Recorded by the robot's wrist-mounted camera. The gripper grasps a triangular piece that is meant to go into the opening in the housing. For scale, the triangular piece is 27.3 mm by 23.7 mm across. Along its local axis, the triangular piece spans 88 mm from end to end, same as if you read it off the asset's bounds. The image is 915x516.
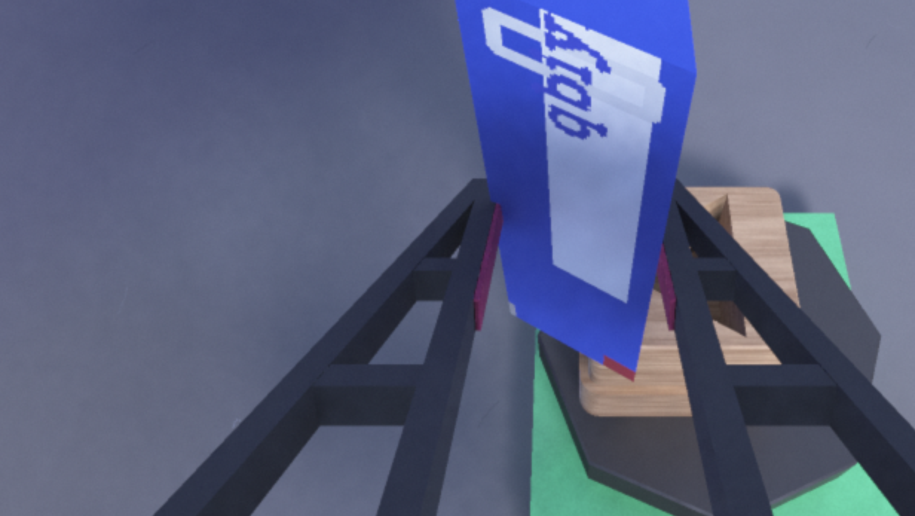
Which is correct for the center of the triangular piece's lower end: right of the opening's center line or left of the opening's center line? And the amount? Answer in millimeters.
18 mm left
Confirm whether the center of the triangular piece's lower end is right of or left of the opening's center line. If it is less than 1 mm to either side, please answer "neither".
Left
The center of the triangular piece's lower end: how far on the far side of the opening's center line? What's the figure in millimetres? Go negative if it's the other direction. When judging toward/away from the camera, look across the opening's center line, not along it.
-18
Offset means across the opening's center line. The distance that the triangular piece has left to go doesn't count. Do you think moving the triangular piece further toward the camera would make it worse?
Yes
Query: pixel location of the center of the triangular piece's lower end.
(590, 313)
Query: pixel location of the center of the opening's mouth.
(690, 261)
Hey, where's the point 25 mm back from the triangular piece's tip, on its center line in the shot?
(593, 255)
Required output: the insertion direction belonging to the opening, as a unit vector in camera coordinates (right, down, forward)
[0.00, 0.56, 0.83]
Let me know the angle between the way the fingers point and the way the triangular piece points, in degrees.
55
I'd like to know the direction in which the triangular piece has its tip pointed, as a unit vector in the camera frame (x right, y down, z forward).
[0.00, 0.56, 0.83]
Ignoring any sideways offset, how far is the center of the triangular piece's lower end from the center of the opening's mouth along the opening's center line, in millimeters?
5 mm
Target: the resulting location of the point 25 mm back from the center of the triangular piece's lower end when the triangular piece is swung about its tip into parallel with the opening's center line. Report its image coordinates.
(593, 255)
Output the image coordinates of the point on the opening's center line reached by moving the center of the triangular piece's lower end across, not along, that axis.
(693, 251)
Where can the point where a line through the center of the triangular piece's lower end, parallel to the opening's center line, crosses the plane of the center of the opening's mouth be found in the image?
(590, 322)
